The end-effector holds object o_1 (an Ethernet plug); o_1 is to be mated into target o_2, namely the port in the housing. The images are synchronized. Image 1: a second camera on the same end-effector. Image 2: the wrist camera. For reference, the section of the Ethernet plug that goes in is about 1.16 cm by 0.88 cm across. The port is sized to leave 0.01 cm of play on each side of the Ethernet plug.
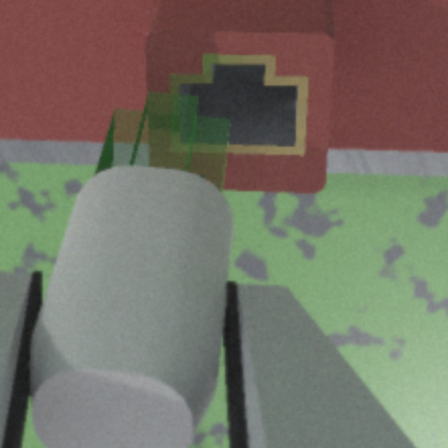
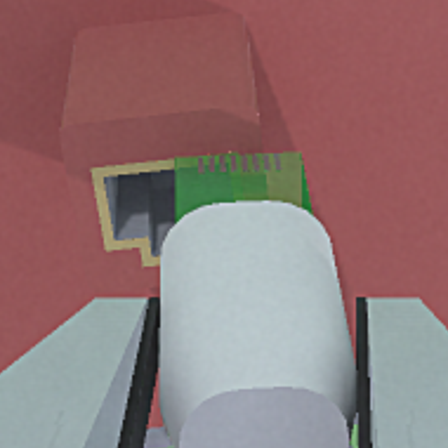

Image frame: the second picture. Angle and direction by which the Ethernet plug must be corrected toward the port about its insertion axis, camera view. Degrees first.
4° counterclockwise
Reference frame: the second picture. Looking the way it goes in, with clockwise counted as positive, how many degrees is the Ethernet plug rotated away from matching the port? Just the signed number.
+4
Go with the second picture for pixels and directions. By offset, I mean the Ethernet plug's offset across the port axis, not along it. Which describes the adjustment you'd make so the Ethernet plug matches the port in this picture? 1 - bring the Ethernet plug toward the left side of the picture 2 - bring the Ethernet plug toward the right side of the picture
1
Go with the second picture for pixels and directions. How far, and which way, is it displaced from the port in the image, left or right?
6.5 mm right
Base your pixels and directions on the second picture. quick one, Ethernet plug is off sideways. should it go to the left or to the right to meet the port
to the left
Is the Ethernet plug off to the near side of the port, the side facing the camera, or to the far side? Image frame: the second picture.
near
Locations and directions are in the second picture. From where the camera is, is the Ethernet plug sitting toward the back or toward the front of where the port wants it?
front
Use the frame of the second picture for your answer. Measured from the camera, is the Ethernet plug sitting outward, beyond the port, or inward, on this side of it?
Inward
